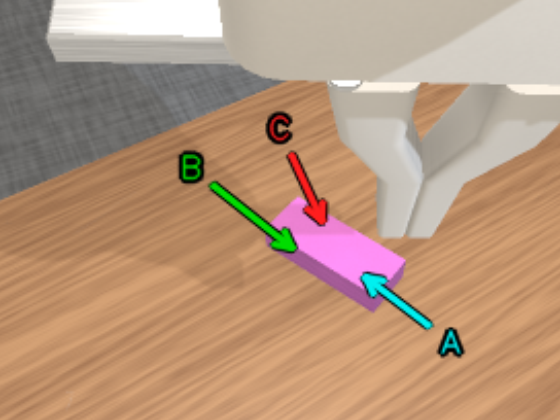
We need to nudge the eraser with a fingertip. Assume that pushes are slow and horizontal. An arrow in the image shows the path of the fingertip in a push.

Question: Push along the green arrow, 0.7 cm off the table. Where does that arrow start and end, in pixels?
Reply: From (213, 185) to (292, 248)

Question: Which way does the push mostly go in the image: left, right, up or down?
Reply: right

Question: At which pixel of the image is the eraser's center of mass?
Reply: (334, 252)

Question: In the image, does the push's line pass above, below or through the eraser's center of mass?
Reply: Below it

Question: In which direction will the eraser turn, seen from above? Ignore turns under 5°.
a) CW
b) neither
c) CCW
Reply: c
